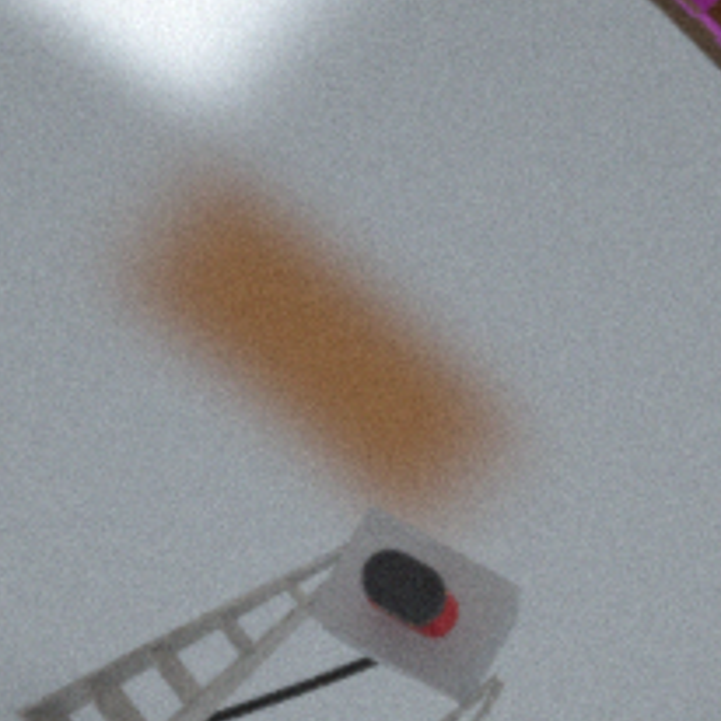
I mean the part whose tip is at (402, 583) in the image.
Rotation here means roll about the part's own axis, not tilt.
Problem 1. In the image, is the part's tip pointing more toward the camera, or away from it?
Toward
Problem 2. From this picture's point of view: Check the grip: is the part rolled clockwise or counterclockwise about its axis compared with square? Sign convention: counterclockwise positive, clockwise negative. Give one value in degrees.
20
